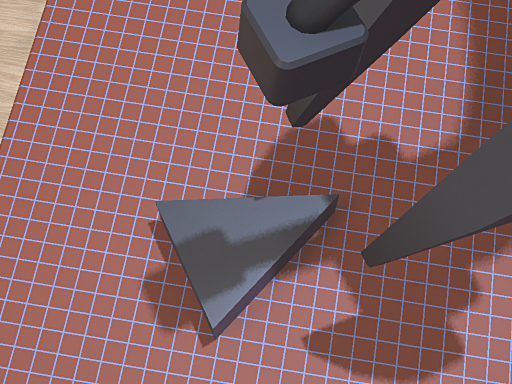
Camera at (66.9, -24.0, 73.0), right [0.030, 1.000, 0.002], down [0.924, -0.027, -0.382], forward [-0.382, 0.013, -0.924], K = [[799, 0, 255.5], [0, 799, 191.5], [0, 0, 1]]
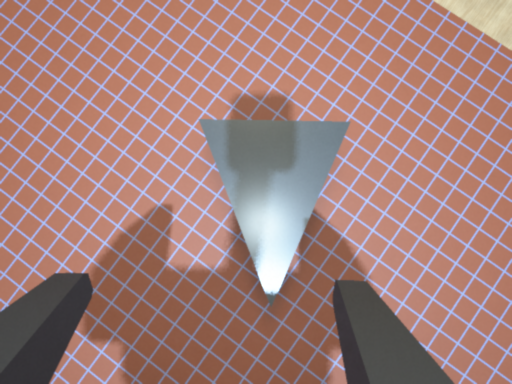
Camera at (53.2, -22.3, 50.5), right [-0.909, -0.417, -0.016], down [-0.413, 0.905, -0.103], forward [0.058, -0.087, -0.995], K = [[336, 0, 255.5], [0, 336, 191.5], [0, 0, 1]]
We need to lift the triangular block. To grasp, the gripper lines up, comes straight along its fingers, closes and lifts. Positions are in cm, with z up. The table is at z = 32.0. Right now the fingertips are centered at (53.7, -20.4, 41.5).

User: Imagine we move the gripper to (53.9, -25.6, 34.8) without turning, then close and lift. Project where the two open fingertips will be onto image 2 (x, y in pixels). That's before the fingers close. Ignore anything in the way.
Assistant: (208, 155) and (343, 158)

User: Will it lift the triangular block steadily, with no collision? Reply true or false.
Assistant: false

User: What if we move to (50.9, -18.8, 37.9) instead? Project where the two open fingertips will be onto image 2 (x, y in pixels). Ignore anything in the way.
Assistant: (189, 338) and (367, 344)

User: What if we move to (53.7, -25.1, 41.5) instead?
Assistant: (168, 123) and (402, 128)

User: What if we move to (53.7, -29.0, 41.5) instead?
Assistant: (228, 2) and (454, 5)

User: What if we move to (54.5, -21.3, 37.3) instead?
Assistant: (139, 235) and (302, 239)

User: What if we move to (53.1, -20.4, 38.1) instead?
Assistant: (152, 273) and (329, 278)

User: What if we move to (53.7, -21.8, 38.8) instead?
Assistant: (147, 232) and (332, 237)

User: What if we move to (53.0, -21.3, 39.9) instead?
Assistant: (150, 256) and (356, 261)
